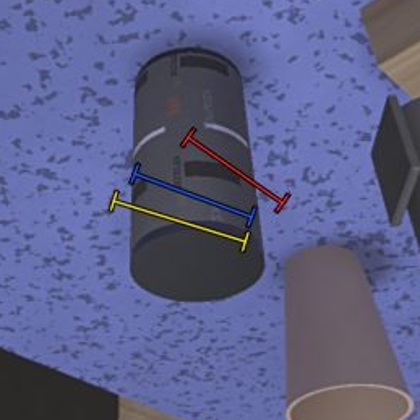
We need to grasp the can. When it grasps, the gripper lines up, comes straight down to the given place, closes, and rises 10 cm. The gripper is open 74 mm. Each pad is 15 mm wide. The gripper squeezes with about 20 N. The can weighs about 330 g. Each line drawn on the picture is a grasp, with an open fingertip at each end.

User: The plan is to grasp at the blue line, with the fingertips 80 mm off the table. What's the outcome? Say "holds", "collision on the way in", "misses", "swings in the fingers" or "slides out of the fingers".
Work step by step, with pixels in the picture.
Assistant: Open fingertips: (134, 173) and (251, 217)
Way in: clear.
The fingers overlap it by 42 mm from their tips.
Width at the pads: 65 mm
Once gripped, the pads press on it head-on.
Weight: about 330 g
Center of mass: (192, 166), 1 mm horizontally from the middle of where it's gripped
The pads can hold that.
Answer: holds
